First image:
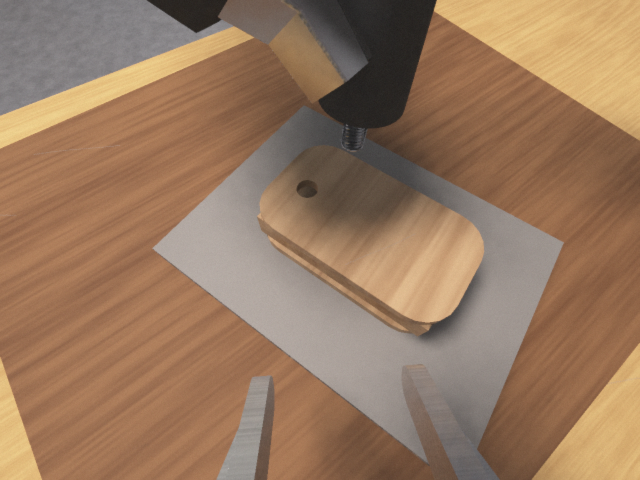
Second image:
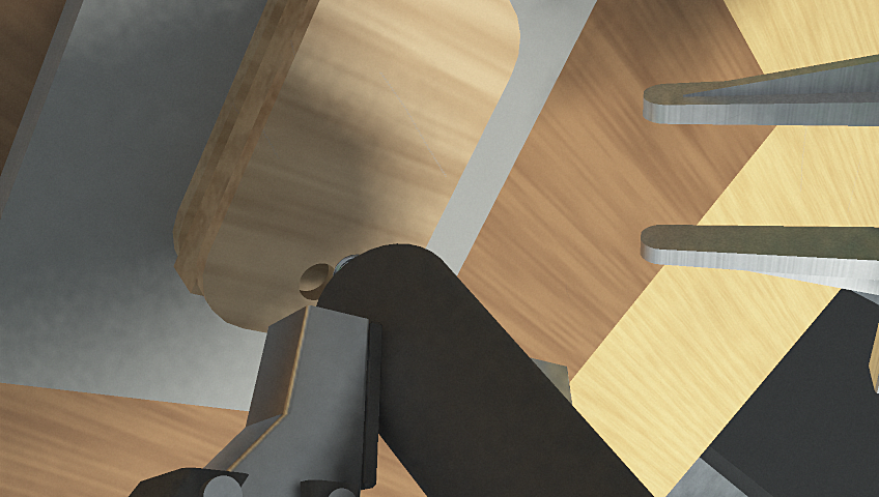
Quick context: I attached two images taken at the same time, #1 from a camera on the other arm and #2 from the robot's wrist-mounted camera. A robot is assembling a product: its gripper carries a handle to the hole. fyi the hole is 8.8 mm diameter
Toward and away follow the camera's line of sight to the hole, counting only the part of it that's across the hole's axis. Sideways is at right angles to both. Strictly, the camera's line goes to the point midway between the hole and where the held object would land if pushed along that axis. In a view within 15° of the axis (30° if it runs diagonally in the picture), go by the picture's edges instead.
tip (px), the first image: (351, 144)
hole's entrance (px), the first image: (307, 188)
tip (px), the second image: (352, 273)
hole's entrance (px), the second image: (318, 281)
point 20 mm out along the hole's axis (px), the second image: (359, 328)
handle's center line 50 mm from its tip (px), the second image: (483, 430)
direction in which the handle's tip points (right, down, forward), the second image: [-0.43, -0.39, 0.81]
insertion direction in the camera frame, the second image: [-0.52, -0.42, 0.75]
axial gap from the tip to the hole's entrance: 23.8 mm
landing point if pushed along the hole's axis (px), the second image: (300, 220)
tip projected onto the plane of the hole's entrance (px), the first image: (345, 186)

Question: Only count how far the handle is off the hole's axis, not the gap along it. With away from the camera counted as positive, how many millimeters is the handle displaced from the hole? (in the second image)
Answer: -14.4 mm

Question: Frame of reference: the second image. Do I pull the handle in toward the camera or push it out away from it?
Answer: Push it out away from the camera, 14.4 mm.

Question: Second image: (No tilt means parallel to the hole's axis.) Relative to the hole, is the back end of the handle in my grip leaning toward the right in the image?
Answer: No

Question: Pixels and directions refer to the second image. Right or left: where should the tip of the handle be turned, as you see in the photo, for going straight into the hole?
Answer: left

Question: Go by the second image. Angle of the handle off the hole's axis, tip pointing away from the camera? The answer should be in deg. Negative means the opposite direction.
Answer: 6
